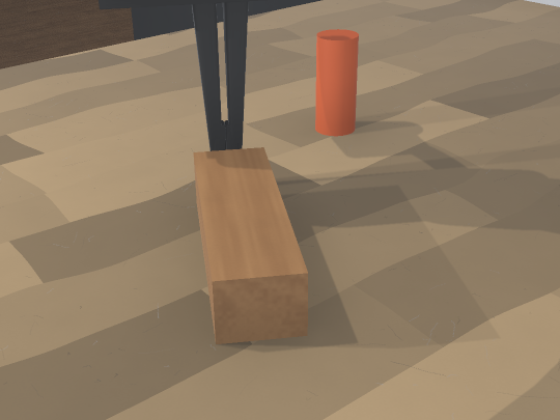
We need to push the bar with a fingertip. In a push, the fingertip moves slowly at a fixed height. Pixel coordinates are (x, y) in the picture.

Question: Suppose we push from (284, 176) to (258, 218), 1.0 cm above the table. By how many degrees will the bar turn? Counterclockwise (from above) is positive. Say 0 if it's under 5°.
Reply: 16
